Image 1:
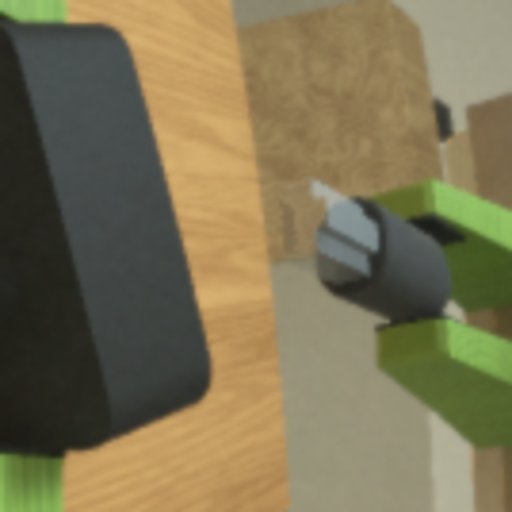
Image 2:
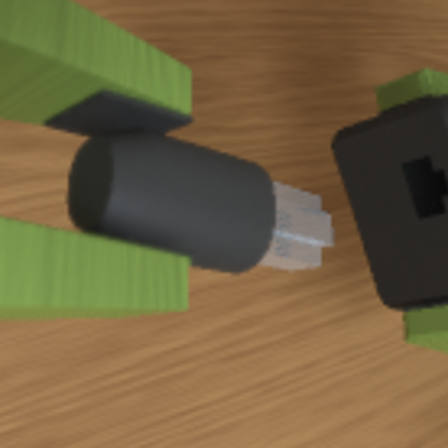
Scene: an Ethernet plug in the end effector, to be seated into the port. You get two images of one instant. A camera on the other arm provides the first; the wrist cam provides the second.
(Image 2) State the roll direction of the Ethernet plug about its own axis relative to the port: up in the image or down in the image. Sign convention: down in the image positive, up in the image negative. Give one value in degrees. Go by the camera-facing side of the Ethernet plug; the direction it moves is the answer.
+3.7
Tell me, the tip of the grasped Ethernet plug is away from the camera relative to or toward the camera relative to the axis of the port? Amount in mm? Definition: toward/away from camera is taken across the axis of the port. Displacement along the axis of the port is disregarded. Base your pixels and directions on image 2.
0.8 mm away
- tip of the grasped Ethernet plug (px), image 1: [297, 219]
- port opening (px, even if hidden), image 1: [117, 258]
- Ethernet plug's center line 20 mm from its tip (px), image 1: [365, 254]
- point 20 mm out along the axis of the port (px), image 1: [220, 235]
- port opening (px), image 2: [423, 187]
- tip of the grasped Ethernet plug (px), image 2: [306, 234]
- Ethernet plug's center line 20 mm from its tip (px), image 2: [218, 211]
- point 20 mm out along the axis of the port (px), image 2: [375, 206]
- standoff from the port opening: 41.0 mm
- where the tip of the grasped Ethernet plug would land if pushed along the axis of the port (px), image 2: [420, 189]
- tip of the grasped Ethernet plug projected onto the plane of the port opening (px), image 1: [112, 259]
